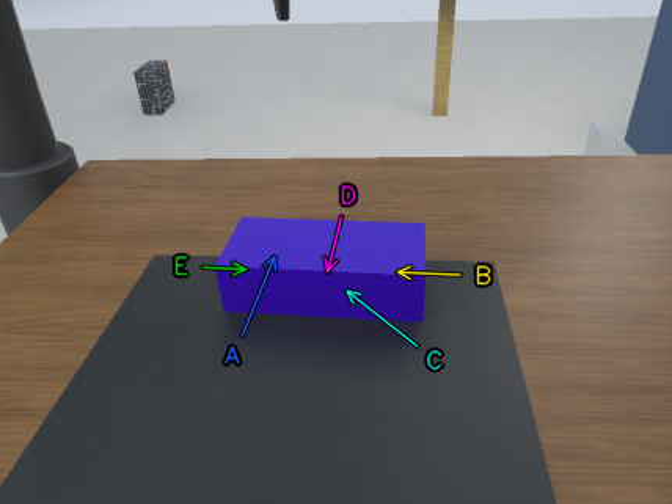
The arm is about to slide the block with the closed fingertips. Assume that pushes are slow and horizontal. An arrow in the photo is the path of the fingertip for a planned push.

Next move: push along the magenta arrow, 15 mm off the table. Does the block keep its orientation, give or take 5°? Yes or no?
Yes

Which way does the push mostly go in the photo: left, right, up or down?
down

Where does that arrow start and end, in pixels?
From (341, 216) to (327, 271)
